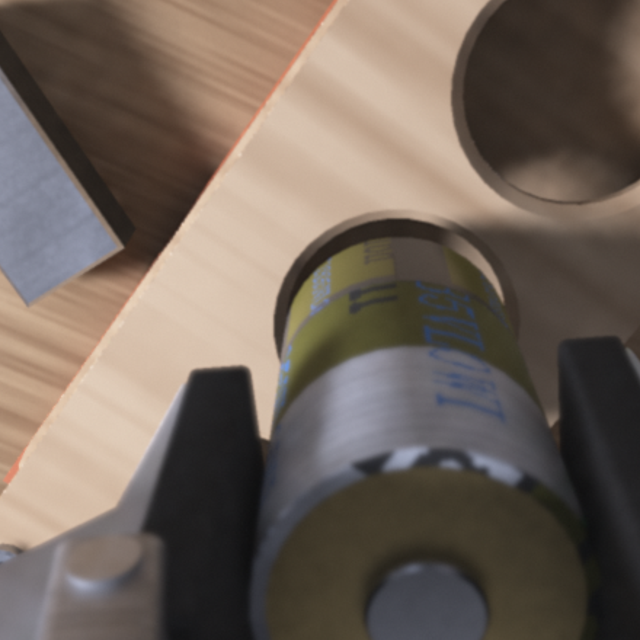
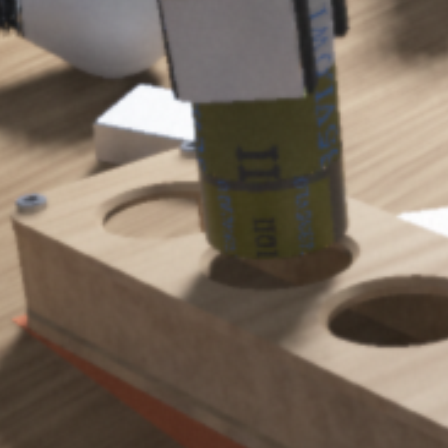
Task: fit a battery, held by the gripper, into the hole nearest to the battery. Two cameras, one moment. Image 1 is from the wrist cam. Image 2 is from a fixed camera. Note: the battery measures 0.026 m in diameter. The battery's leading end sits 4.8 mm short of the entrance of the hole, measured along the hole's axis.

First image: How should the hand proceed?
It's lined up and straight, so slide it straight in.
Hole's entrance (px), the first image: (396, 328)
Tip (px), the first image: (396, 343)
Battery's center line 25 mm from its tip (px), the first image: (408, 446)
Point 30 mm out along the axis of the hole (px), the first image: (408, 447)
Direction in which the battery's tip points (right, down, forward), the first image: [0.00, -0.35, 0.94]
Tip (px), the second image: (277, 231)
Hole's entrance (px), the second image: (279, 256)
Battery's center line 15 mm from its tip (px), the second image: (269, 153)
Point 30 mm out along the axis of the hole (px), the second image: (264, 98)
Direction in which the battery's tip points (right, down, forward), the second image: [0.06, 0.88, 0.46]
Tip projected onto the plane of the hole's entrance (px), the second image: (279, 256)
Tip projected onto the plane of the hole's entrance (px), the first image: (395, 328)

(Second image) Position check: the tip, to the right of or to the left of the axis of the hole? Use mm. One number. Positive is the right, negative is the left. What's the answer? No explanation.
0.0
